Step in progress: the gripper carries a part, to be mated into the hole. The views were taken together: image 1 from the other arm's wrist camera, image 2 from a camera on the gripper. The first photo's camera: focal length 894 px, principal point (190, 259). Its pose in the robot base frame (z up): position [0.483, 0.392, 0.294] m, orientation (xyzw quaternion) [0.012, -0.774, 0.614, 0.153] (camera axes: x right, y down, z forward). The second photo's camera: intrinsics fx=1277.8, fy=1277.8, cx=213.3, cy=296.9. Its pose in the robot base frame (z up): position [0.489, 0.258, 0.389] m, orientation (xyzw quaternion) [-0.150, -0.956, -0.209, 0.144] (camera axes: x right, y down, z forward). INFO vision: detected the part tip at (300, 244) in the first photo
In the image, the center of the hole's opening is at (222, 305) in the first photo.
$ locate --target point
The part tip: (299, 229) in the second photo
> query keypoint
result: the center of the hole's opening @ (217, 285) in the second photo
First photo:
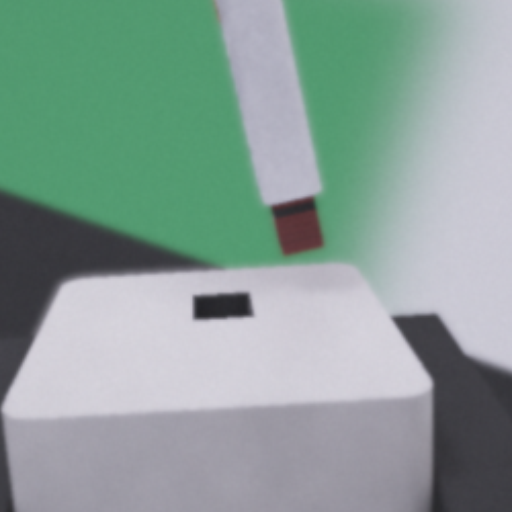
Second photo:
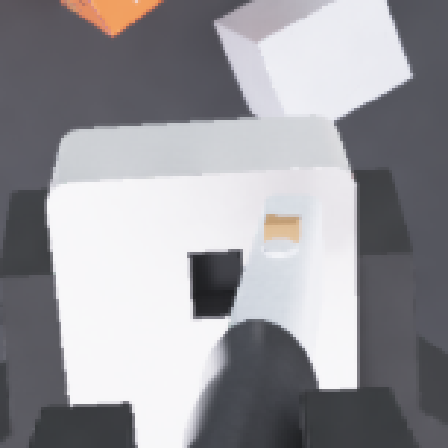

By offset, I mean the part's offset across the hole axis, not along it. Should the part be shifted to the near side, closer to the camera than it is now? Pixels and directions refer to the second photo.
No

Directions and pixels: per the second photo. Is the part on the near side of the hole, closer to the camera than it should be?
Yes

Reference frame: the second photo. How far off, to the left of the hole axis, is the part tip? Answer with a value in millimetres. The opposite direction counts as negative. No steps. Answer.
-8.9

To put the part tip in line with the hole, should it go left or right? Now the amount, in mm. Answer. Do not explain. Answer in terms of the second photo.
left, 8.9 mm

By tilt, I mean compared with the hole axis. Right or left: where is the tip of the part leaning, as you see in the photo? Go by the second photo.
right
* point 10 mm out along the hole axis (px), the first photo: (216, 200)
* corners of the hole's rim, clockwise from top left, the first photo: (194, 295), (247, 292), (252, 316), (195, 319)
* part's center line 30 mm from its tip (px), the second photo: (264, 388)
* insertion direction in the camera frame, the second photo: [-0.03, -0.45, 0.89]
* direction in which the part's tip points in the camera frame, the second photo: [0.15, -0.45, 0.88]
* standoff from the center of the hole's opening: 3.5 mm
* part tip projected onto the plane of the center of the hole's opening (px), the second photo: (296, 215)
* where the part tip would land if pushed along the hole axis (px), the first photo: (301, 278)

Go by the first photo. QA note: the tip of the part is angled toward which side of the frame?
Right

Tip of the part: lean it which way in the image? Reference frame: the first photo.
Left
